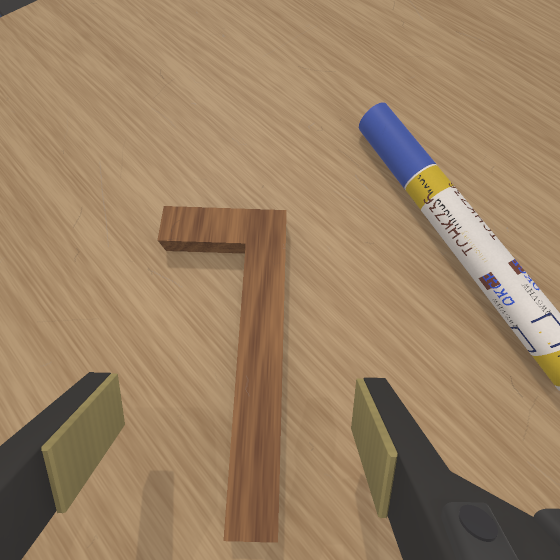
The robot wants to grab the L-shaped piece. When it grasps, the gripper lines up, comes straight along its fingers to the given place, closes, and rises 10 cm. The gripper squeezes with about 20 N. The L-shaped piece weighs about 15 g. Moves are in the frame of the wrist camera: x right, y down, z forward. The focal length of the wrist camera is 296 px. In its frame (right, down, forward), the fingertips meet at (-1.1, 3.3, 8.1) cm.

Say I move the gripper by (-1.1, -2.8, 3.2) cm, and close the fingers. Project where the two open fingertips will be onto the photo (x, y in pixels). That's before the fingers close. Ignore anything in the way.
(136, 291) and (302, 295)

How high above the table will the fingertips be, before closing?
1.2 cm

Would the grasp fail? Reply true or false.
false

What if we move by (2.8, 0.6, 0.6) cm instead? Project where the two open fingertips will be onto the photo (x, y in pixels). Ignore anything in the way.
(229, 411) and (443, 415)

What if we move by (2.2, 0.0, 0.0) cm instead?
(203, 398) and (432, 402)

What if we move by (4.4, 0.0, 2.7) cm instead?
(283, 369) and (456, 372)

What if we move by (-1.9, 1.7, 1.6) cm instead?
(92, 430) and (284, 433)

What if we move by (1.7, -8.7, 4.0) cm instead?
(216, 146) and (369, 150)

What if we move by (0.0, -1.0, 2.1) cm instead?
(155, 345) and (338, 348)

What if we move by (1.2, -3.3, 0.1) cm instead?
(168, 278) and (396, 283)
